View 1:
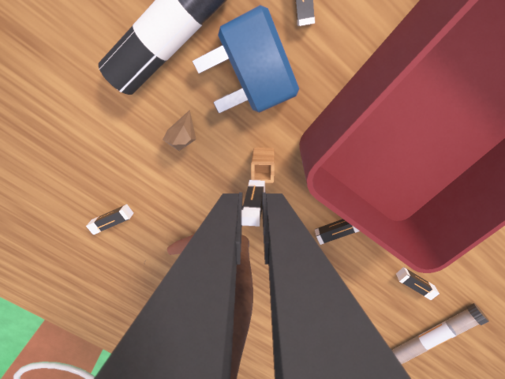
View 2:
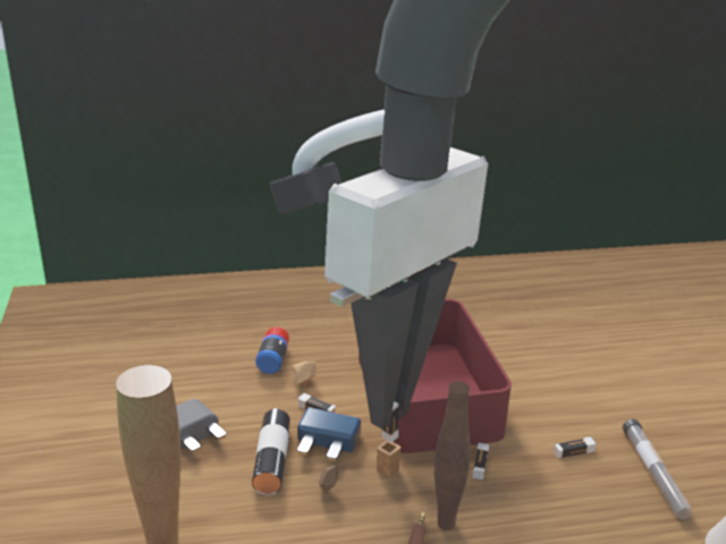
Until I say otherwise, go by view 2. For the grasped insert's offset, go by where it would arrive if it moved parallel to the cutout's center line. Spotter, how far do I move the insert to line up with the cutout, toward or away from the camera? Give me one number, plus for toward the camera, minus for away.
-3.7 mm
